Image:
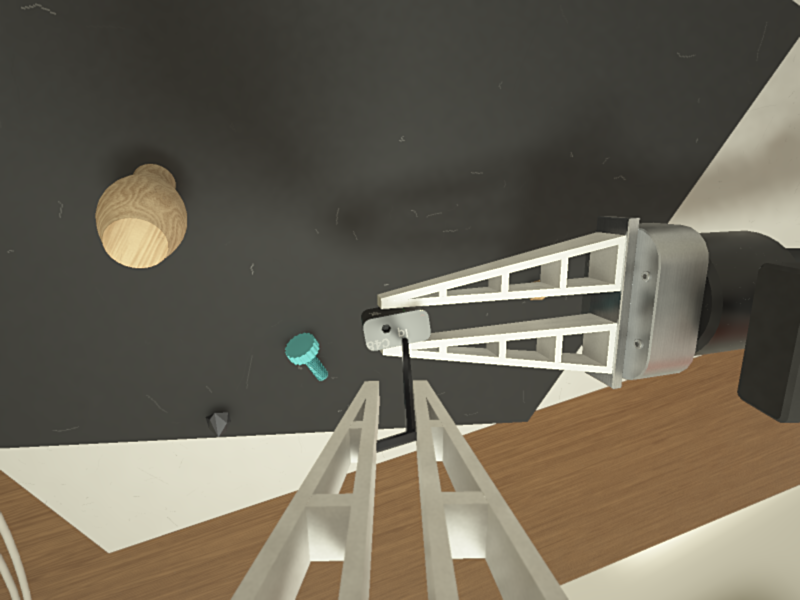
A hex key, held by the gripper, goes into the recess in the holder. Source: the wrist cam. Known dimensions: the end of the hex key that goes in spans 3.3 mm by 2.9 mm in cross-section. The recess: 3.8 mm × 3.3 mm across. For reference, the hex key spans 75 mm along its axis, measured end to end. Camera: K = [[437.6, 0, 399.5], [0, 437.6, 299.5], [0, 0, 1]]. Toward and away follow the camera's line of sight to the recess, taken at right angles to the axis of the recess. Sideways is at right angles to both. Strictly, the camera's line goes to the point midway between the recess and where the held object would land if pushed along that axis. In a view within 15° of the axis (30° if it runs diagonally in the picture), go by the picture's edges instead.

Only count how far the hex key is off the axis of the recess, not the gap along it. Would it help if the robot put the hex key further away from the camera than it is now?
No
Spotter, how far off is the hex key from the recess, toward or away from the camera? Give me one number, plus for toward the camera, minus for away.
-8.0 mm
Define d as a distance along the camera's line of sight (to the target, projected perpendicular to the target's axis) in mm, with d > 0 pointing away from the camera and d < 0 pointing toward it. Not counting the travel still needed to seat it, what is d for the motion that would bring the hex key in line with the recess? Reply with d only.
-8.0
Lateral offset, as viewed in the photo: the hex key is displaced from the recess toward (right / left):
Right
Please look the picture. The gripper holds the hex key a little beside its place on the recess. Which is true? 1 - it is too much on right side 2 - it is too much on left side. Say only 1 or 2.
1
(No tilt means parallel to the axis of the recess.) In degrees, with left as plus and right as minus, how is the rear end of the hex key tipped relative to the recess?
+8°
